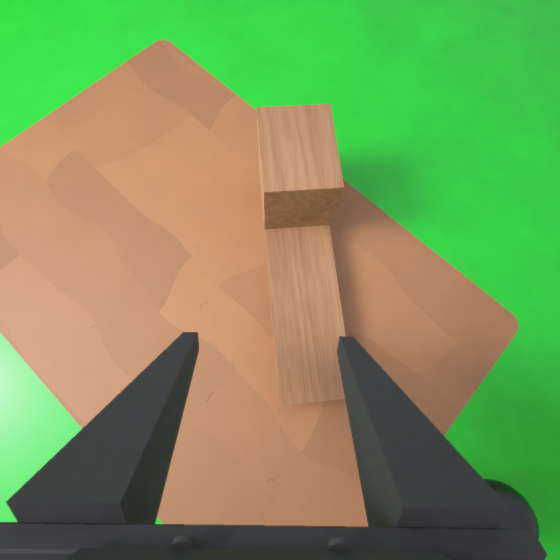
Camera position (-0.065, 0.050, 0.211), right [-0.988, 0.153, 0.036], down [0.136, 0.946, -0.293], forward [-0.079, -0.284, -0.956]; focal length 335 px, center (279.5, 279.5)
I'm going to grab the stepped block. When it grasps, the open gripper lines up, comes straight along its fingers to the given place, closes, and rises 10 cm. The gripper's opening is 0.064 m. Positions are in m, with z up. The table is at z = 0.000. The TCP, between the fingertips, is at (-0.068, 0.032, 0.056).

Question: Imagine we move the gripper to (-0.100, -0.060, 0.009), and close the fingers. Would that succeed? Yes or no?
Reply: Yes

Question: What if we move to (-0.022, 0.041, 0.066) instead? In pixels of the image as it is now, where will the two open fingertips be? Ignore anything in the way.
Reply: (81, 375) and (237, 379)

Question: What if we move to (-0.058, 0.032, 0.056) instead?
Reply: (175, 342) and (315, 346)

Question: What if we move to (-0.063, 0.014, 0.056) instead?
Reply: (183, 303) and (318, 307)

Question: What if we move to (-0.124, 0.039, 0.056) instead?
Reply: (320, 338) and (456, 341)

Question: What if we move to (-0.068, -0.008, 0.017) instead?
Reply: (205, 281) and (312, 285)

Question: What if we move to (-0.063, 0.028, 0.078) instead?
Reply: (172, 325) and (333, 330)

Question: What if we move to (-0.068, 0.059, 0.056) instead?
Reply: (203, 402) and (350, 406)

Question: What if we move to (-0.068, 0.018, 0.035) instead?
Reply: (204, 318) and (324, 322)
